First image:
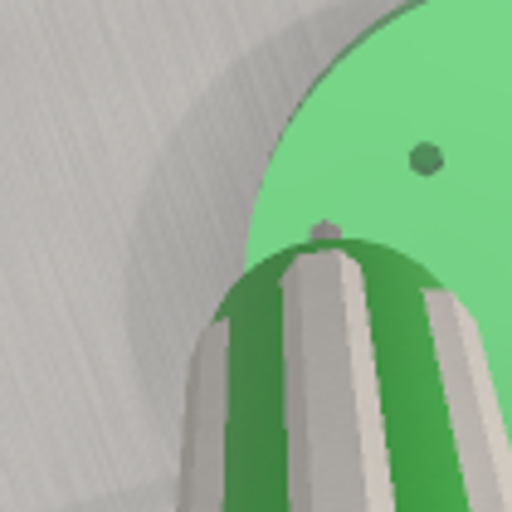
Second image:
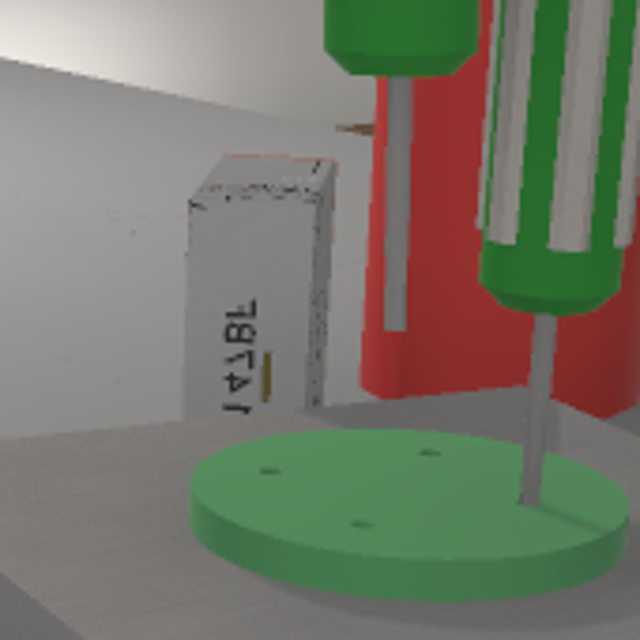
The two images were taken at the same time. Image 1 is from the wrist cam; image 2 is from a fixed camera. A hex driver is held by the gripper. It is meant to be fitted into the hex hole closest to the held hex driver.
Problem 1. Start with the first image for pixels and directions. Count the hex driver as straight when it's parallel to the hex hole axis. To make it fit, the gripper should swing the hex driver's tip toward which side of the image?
Right

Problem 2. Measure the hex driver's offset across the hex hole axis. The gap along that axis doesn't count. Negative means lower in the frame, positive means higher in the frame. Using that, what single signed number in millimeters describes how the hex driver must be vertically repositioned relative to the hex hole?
-0.9 mm

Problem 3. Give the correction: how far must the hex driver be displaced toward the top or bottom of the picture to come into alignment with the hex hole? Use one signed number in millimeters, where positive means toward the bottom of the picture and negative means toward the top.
+0.9 mm

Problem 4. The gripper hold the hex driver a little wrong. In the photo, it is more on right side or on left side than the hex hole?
Left side
